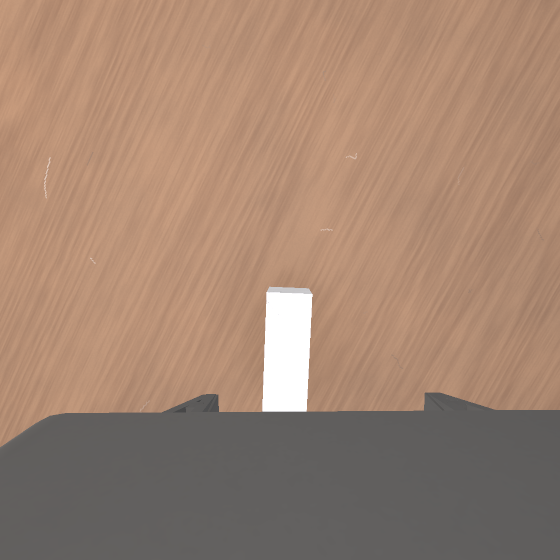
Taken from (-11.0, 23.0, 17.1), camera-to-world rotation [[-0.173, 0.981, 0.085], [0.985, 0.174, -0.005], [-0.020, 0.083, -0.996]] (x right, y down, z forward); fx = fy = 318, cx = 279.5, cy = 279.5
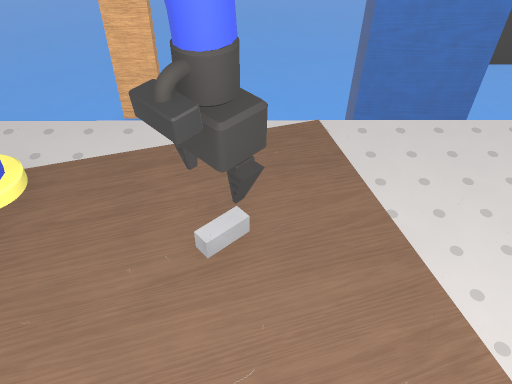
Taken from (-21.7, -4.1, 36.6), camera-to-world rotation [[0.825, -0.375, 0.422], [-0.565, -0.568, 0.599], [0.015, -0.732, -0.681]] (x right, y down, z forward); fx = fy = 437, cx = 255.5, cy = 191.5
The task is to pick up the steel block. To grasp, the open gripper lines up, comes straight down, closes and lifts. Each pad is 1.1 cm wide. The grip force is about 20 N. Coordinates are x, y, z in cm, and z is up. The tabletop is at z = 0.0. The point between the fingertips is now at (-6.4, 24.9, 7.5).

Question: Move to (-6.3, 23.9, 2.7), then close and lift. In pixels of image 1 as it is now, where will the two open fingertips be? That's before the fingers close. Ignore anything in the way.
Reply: (219, 357) and (357, 356)

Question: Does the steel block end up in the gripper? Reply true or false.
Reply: false
